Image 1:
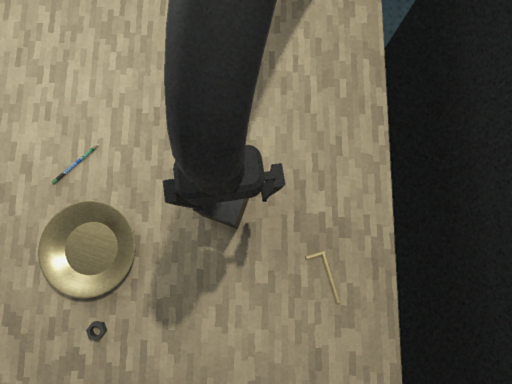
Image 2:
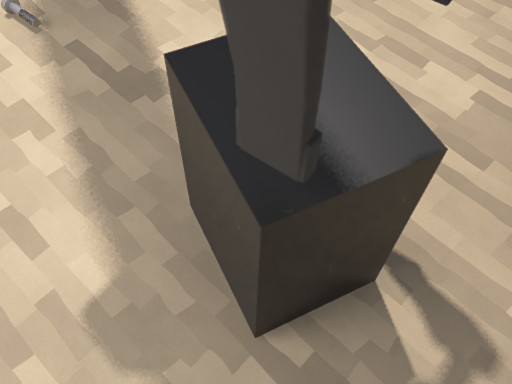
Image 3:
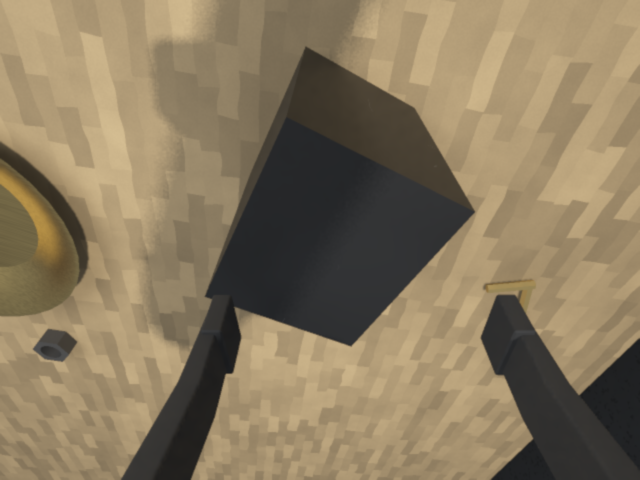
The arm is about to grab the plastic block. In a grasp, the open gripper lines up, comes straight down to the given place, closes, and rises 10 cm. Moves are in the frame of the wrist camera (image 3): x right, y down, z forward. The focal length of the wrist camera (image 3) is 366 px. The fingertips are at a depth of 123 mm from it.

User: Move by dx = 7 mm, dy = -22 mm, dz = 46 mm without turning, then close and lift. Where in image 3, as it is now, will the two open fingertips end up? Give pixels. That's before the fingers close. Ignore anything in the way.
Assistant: (274, 248) and (456, 247)

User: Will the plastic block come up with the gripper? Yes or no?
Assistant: No
